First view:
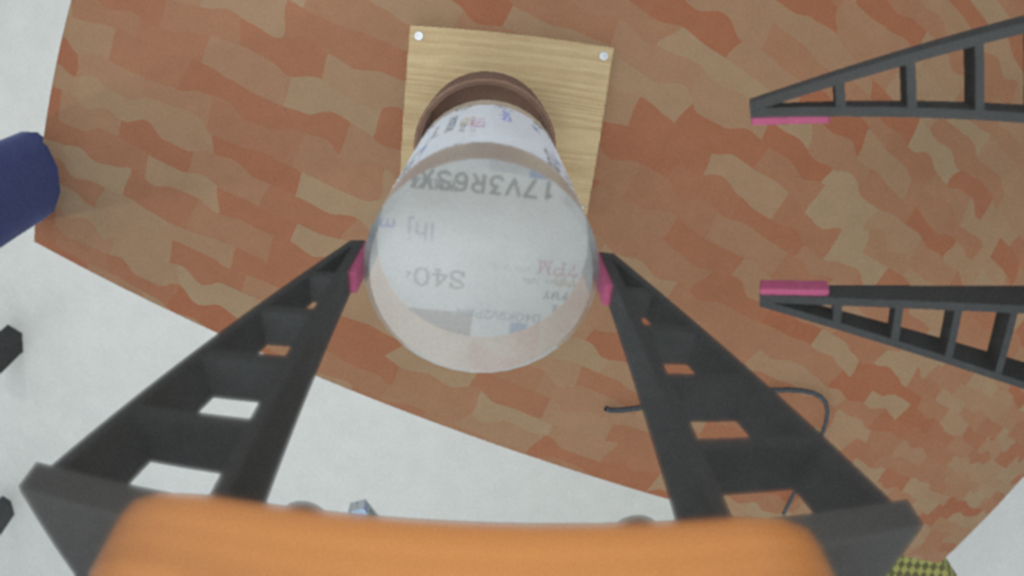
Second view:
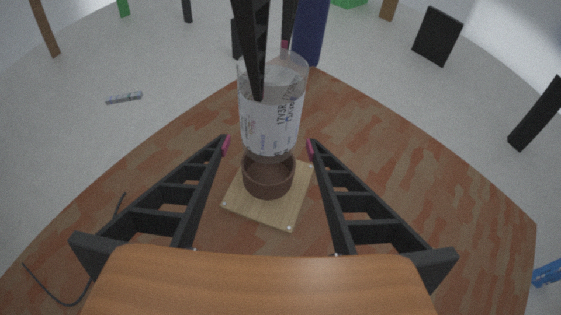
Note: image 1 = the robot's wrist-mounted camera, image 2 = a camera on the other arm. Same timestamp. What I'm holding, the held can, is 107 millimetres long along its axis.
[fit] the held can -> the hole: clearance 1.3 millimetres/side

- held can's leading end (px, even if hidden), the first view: (486, 169)
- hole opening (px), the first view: (484, 148)
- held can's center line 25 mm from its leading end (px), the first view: (485, 186)
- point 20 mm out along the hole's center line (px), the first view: (484, 158)
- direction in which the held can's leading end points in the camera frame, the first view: [-0.02, -0.46, 0.89]
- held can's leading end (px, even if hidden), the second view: (268, 143)
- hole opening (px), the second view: (268, 161)
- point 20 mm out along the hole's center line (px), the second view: (268, 152)
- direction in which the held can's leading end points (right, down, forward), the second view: [-0.07, 0.59, 0.81]
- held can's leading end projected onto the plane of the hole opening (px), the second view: (267, 162)
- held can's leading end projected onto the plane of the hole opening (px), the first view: (487, 149)
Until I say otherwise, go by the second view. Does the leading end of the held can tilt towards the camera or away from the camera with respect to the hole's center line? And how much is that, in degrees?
0°
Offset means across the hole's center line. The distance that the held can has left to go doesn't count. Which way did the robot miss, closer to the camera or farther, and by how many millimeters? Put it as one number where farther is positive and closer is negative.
-1 mm
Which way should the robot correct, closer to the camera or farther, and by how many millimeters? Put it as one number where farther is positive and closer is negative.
+1 mm
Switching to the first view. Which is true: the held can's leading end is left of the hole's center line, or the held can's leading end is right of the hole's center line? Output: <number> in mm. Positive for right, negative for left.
1
